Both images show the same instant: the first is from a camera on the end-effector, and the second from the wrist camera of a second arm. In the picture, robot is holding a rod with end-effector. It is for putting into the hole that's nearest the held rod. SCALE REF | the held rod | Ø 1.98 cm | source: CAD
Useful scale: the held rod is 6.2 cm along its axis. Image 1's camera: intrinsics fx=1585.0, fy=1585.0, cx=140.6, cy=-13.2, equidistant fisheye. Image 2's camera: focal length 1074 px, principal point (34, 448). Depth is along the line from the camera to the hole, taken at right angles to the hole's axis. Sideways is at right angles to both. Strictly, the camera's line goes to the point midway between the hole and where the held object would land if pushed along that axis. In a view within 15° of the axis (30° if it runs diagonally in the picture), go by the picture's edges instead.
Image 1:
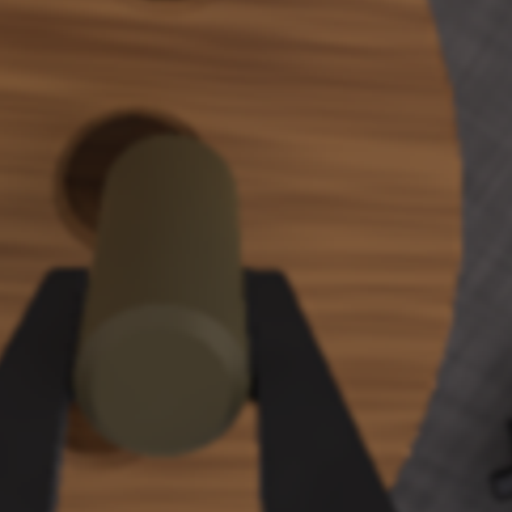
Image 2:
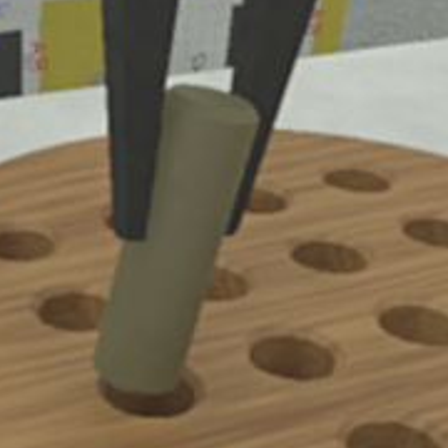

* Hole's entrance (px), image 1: (133, 183)
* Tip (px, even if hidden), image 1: (171, 192)
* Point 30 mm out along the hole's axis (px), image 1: (171, 263)
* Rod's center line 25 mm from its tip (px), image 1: (167, 259)
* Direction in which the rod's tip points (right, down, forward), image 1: [0.04, -0.24, 0.97]
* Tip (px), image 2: (133, 377)
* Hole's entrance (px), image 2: (151, 386)
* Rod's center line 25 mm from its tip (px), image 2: (162, 274)
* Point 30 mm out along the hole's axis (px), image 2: (162, 267)
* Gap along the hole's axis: 3.9 mm
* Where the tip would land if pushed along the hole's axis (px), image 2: (132, 392)
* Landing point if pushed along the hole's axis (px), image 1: (166, 183)
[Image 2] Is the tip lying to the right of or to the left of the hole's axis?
Left
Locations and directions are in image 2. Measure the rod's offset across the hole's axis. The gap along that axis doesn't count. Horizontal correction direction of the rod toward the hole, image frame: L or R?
R
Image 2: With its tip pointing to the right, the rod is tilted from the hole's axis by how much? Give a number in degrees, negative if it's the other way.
-9
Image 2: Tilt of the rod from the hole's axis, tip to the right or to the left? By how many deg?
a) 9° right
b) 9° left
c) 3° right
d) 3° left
b
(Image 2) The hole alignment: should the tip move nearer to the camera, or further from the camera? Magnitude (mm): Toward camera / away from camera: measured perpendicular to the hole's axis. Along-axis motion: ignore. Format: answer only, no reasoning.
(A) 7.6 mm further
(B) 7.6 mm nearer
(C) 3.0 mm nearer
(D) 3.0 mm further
D
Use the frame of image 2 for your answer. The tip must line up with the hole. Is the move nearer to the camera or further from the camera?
Further
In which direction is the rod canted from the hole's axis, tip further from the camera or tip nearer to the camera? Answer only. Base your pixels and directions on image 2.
Nearer
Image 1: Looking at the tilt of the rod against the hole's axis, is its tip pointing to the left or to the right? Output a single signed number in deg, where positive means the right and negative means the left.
11
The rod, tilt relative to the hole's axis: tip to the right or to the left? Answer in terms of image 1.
Right
